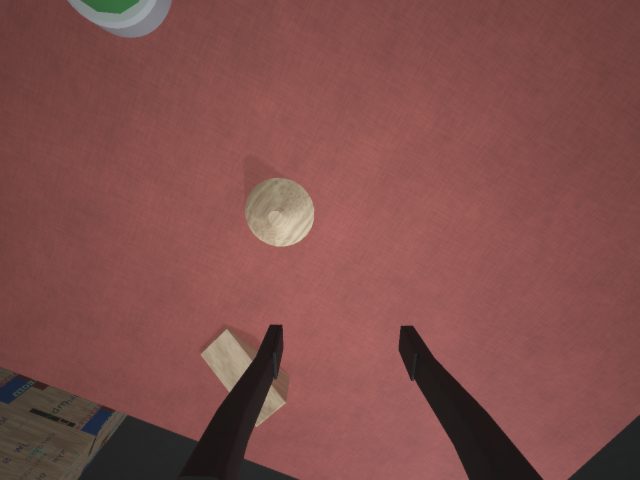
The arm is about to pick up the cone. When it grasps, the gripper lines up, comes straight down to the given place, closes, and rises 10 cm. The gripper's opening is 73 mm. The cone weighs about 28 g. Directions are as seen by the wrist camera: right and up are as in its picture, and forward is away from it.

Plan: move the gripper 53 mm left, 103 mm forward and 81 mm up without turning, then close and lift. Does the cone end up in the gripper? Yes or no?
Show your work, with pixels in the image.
Open fingertips: [245, 220] and [316, 220]
Their height above the table: 16 mm
Way in: clear.
The fingers overlap it by 10 mm from their tips.
They meet a corner or a slope.
That's too steep for friction to hold.
Answer: No
